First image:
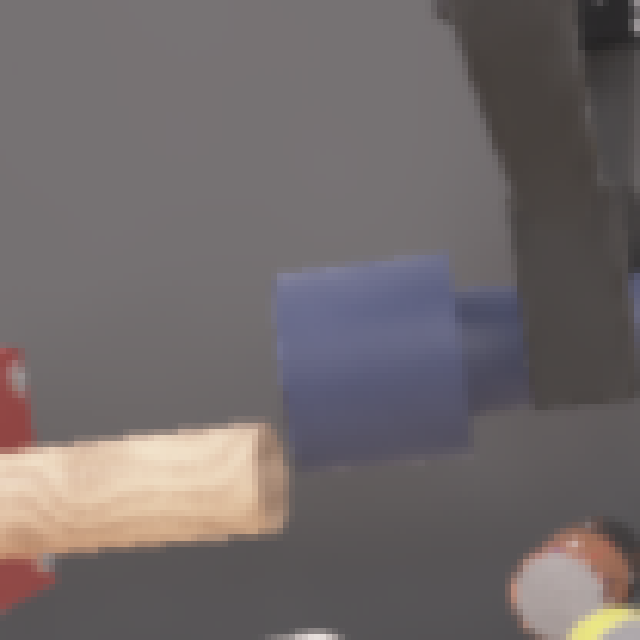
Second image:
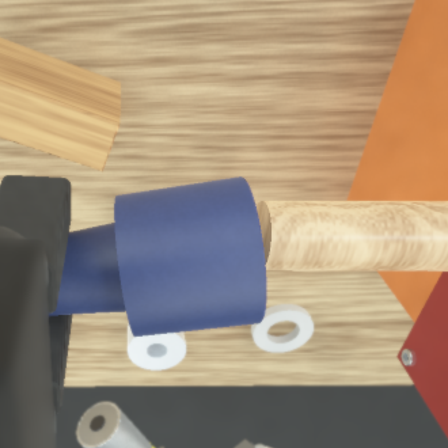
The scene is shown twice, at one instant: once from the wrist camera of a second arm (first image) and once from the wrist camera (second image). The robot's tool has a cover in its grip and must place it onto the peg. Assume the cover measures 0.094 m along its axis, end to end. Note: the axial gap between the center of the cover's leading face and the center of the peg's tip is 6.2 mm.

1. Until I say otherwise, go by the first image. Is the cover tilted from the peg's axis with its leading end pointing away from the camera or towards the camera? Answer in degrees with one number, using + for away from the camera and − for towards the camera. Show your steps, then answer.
If it were straight, the cover would be seen about 75° from end-on
It's seen about 85° from end-on
Its back end leans 85 - 75 = 10° away from the camera, so its leading end points towards the camera
So: -10

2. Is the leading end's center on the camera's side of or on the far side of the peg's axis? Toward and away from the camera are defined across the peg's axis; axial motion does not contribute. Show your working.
The first image: leading end at (289, 375), peg at (271, 476)
The second image: leading end at (249, 250), peg at (260, 235)
Let g be the gap along the axis, d the offset away from the first image's camera, and s the offset downward in the first image
s ≈ -13.2 mm
In the first image it looks 3.9 mm out along the axis: 0.96 g + 0.28 d + 0.01 s = 3.9
In the second image it looks 2.6 mm across the axis (down is positive): 0.79 d - 0.61 s = 2.6
Solving: g = 6.2 mm, d = -6.9 mm
So: camera's side
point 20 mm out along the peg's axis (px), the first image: (413, 461)
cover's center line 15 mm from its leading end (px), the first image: (402, 361)
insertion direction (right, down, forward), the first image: [-0.94, 0.12, 0.31]
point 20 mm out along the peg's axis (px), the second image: (166, 235)
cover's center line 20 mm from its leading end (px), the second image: (140, 264)
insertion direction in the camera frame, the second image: [1.00, 0.01, -0.02]
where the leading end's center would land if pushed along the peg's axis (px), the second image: (284, 250)
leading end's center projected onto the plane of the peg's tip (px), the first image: (245, 381)

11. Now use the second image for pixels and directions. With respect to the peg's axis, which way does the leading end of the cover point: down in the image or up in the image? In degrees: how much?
8 degrees up
